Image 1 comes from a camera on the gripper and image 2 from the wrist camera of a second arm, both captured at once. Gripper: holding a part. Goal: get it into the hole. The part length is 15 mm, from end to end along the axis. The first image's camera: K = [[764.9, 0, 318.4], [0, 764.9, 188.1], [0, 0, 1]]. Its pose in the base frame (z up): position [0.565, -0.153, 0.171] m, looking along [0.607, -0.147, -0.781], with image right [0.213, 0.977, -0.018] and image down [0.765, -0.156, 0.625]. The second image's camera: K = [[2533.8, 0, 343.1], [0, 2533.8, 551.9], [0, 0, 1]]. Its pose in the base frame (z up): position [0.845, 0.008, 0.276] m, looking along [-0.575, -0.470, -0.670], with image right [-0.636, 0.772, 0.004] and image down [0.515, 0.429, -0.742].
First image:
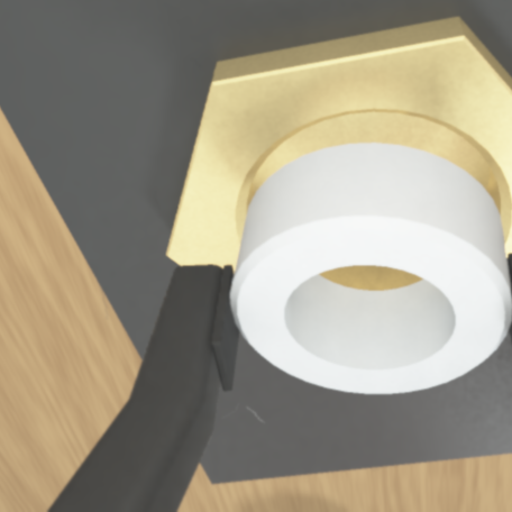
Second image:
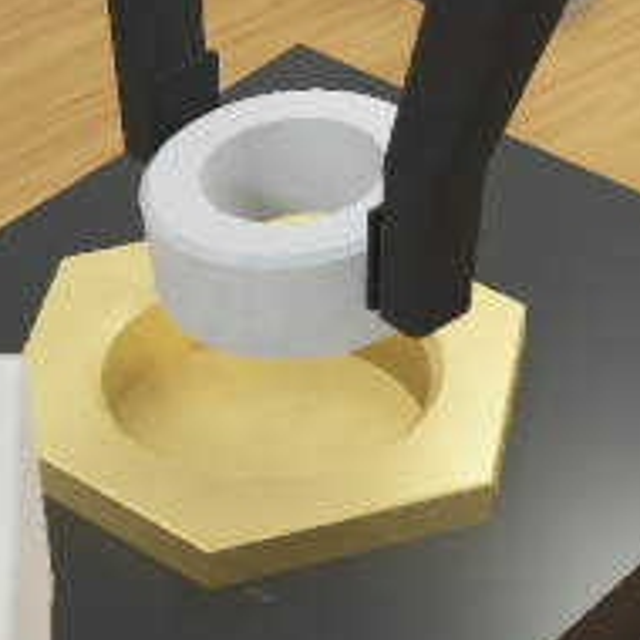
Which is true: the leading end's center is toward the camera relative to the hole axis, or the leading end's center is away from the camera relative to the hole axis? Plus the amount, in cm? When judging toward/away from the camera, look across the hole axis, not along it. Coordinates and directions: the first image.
0.7 cm toward
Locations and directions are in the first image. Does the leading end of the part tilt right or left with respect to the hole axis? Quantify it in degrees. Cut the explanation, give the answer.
3.8° right
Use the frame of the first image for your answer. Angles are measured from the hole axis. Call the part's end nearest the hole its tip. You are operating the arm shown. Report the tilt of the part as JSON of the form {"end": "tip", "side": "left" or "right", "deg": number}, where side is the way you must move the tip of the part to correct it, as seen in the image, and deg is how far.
{"end": "tip", "side": "left", "deg": 3.8}
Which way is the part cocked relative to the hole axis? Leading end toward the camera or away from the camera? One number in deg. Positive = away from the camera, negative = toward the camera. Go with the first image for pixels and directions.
-4.4
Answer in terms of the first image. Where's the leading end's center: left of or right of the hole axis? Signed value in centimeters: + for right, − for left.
0.0
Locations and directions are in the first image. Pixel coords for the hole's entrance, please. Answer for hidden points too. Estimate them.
[373, 225]
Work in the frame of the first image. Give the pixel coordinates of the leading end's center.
[372, 241]
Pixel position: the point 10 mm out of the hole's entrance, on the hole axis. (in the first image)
[375, 267]
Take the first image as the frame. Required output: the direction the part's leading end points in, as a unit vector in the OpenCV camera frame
[0.08, -0.69, 0.72]
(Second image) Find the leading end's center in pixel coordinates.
[304, 266]
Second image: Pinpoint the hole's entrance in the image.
[266, 363]
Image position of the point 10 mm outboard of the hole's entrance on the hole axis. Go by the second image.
[264, 300]
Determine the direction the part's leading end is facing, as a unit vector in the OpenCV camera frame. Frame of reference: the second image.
[0.10, 0.74, 0.67]
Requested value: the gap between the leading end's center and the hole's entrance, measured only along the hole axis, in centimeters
1.2
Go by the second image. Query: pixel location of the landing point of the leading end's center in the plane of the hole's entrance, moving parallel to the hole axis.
[305, 339]
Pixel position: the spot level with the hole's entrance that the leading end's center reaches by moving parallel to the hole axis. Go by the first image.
[369, 192]
